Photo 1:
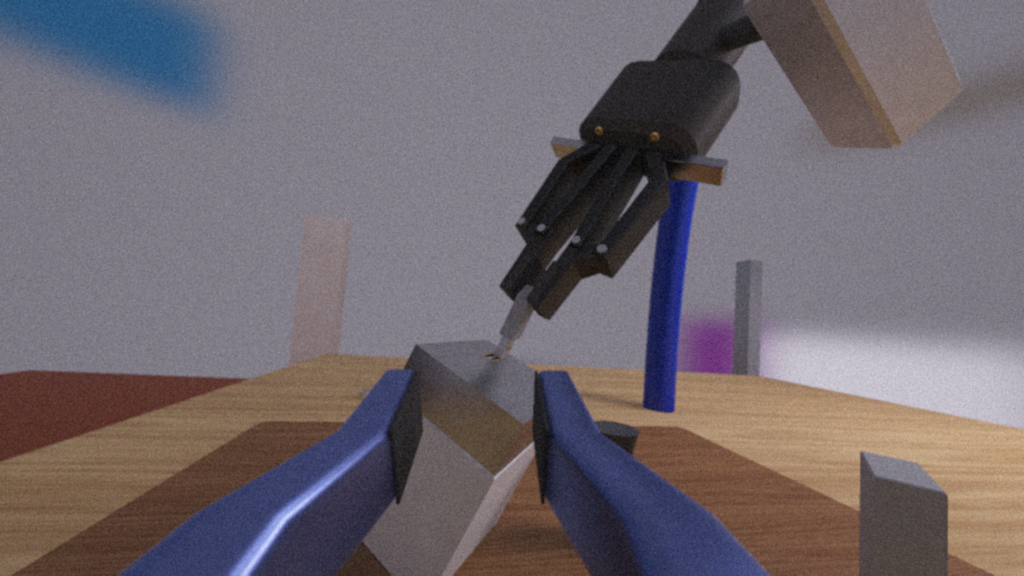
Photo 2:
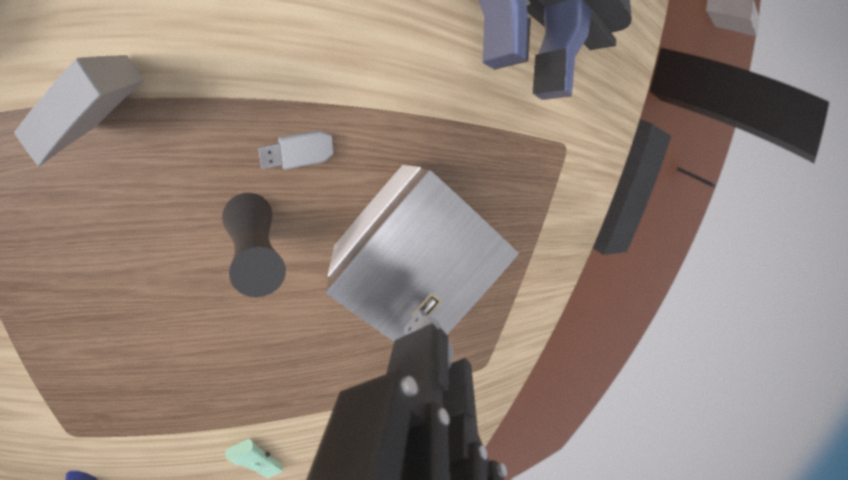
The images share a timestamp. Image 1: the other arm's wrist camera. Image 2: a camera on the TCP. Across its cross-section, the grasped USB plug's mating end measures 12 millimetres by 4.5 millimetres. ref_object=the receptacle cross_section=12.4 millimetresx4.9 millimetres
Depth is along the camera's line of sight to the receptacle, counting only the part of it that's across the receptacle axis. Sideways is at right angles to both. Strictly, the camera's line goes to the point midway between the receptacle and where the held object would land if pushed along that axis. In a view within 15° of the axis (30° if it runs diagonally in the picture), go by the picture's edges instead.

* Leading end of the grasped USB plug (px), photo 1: (500,355)
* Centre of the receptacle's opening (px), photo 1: (493,356)
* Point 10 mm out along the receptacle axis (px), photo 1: (502,340)
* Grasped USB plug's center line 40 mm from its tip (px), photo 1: (532,289)
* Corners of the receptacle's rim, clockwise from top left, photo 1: (484,355), (495,353), (502,358), (492,360)
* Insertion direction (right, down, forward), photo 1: [-0.46, 0.88, 0.12]
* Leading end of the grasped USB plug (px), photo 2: (414,320)
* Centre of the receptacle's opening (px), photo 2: (426,308)
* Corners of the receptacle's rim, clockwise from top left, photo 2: (431,295), (439,301), (421,321), (413,315)
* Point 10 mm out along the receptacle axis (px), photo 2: (431,318)
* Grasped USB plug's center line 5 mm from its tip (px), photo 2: (417,326)
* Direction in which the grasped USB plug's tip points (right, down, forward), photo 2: [-0.21, -0.25, 0.95]
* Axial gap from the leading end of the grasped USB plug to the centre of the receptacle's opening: 0.3 mm
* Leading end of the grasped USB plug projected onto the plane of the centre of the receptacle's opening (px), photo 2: (414,320)
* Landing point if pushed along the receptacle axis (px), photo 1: (500,356)

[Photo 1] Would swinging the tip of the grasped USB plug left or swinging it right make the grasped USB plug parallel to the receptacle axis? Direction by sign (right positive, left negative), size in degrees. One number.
-2

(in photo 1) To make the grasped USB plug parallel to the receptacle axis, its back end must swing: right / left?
Right

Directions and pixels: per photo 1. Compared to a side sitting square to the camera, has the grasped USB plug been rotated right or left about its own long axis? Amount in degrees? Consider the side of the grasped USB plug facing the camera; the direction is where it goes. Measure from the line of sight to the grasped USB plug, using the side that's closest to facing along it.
Left, 15°

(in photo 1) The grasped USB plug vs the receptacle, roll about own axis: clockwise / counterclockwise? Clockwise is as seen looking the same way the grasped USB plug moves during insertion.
Counterclockwise

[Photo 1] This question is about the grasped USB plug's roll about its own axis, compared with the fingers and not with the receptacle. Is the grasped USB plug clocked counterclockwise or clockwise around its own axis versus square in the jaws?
Counterclockwise

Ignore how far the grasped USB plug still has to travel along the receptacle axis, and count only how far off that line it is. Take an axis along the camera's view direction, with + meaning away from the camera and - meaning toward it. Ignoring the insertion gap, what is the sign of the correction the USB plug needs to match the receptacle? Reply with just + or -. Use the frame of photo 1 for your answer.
-

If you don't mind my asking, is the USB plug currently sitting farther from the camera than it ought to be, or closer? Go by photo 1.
farther

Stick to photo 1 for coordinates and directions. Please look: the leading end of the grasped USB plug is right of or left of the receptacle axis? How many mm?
Right, 2.9 mm

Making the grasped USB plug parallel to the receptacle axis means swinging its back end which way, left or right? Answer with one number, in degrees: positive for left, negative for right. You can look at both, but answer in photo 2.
1

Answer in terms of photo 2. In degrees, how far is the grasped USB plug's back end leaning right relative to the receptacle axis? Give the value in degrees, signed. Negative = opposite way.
1
